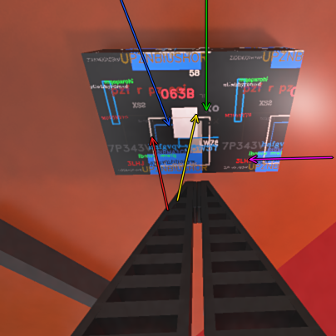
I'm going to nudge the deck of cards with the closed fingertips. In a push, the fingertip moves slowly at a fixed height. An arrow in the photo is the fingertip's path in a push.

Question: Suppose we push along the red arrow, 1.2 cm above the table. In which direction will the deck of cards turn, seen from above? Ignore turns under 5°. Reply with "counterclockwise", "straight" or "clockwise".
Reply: clockwise

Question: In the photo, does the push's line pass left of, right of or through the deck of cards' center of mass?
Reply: Left of it

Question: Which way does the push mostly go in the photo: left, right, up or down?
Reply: up
